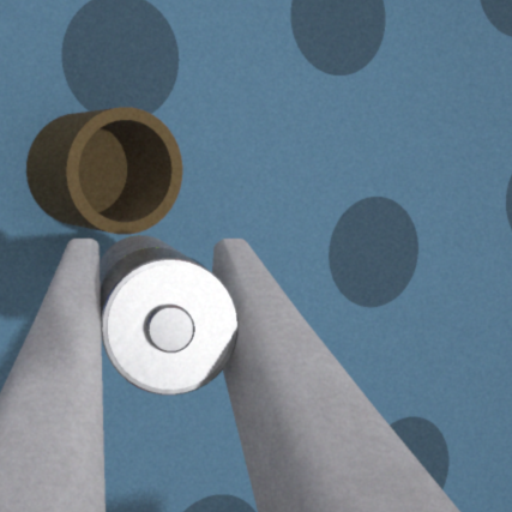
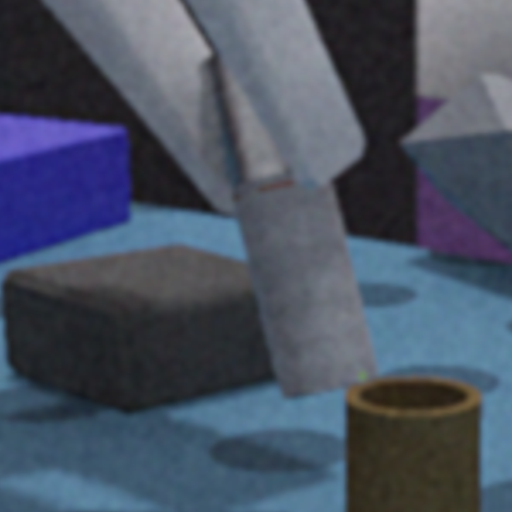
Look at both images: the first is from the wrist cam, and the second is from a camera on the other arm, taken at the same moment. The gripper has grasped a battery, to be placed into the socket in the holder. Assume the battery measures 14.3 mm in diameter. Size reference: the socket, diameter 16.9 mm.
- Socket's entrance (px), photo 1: [126, 171]
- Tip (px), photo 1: [140, 279]
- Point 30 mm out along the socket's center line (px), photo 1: [220, 174]
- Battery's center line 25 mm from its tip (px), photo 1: [151, 298]
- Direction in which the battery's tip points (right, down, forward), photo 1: [0.00, -0.02, 1.00]
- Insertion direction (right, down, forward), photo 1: [-0.37, -0.06, 0.93]
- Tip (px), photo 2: [332, 390]
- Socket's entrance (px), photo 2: [413, 395]
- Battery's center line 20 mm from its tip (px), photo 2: [298, 256]
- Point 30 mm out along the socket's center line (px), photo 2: [413, 204]
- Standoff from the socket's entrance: 4.6 mm
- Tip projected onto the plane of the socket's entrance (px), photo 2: [332, 419]
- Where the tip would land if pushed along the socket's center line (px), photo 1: [128, 275]
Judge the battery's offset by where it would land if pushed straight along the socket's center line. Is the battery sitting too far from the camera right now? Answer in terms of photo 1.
Yes
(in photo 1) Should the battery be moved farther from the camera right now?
No
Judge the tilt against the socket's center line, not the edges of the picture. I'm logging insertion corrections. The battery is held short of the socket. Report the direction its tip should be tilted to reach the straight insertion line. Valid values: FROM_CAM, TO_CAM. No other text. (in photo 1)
TO_CAM
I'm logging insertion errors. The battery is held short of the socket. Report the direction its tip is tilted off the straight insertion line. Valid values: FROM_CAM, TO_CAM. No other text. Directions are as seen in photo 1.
FROM_CAM
